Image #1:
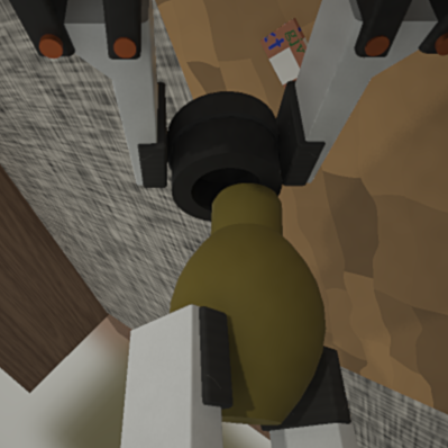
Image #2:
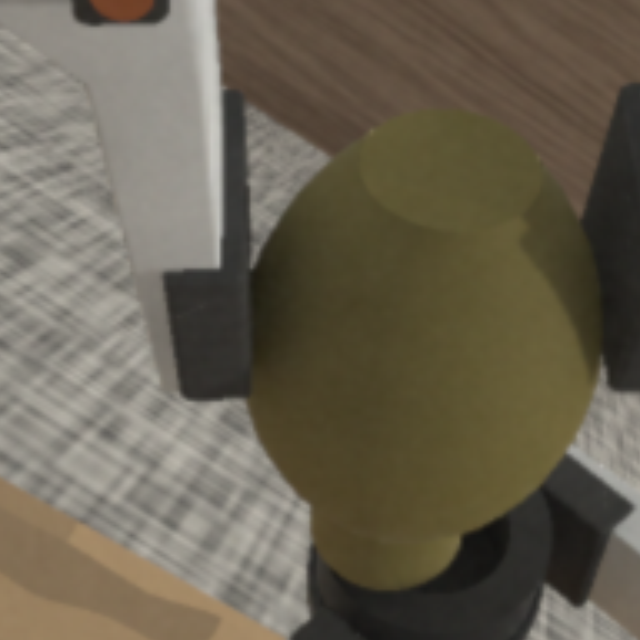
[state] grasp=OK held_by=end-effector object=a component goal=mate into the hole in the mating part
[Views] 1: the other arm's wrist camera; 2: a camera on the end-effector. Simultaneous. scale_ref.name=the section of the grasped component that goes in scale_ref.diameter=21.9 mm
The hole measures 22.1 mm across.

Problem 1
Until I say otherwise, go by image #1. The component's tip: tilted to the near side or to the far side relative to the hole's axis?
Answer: near side
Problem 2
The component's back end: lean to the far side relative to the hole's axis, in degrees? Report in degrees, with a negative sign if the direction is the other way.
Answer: 2
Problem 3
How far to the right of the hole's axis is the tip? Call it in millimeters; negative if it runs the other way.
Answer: 6.1
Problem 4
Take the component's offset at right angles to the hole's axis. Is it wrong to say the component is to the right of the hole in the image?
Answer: No
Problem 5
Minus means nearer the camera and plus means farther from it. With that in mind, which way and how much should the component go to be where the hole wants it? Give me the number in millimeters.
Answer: -5.0 mm
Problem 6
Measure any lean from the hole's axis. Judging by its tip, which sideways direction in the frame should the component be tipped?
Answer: Left
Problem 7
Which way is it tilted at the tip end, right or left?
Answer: right
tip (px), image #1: (246, 201)
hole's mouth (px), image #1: (226, 191)
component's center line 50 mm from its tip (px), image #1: (244, 359)
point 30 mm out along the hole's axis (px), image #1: (233, 278)
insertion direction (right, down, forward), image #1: [-0.02, -0.87, 0.48]
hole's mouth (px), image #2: (434, 526)
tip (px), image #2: (383, 533)
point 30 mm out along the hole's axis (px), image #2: (459, 411)
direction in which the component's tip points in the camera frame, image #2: [-0.04, 0.52, 0.85]
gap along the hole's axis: 1.2 mm
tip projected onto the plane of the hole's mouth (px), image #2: (383, 536)
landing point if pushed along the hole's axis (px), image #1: (246, 198)
